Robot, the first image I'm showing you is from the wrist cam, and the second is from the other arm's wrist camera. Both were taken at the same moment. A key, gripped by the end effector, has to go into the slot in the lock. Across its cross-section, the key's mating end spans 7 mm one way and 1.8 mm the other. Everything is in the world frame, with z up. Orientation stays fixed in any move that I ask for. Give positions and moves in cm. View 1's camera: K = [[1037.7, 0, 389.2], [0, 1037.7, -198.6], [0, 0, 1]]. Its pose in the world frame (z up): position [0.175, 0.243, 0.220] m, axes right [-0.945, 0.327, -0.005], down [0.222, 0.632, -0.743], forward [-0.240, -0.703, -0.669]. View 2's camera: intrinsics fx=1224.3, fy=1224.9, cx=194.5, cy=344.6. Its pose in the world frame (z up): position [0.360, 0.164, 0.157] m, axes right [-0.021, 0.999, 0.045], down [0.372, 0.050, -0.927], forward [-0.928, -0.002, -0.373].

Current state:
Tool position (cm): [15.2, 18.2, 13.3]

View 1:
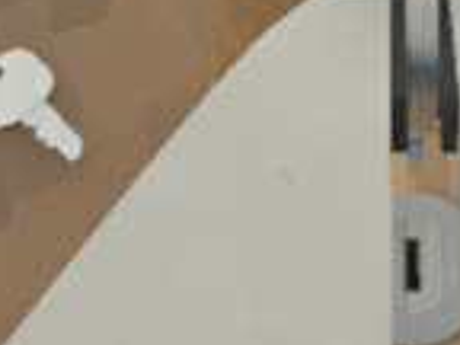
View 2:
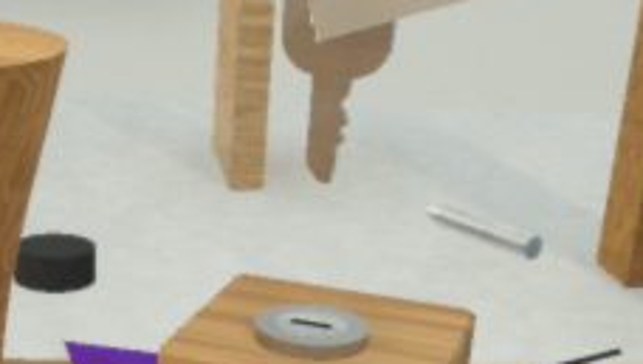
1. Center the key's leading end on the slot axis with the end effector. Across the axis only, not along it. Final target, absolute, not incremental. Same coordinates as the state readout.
[15.2, 18.2, 13.3]
